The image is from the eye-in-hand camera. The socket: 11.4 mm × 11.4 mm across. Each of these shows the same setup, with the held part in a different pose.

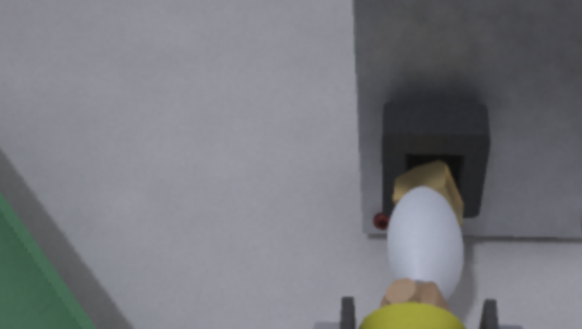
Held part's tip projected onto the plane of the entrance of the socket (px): (431, 171)

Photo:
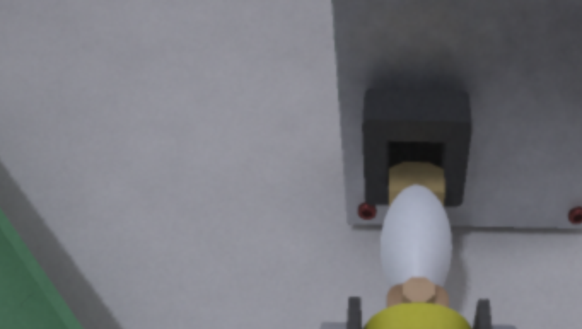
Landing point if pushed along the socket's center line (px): (415, 166)
